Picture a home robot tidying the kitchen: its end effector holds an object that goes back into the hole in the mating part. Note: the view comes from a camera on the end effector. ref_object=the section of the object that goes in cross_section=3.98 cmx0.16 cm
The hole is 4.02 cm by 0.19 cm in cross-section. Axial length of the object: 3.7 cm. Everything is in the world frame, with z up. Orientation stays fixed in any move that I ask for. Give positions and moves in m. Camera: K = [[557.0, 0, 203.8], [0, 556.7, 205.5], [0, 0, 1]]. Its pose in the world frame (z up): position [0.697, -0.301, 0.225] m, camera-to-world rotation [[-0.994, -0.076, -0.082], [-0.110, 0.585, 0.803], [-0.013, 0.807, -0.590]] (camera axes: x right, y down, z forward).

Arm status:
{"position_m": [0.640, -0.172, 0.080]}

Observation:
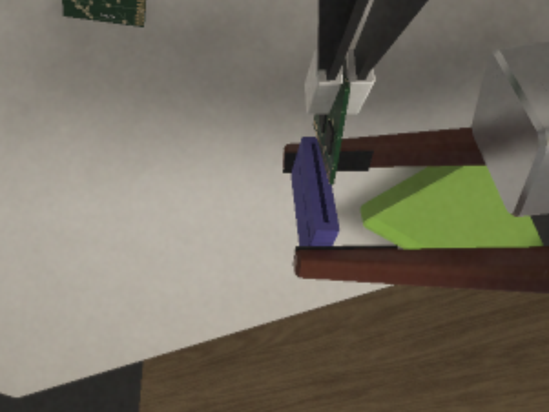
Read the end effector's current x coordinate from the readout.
0.640
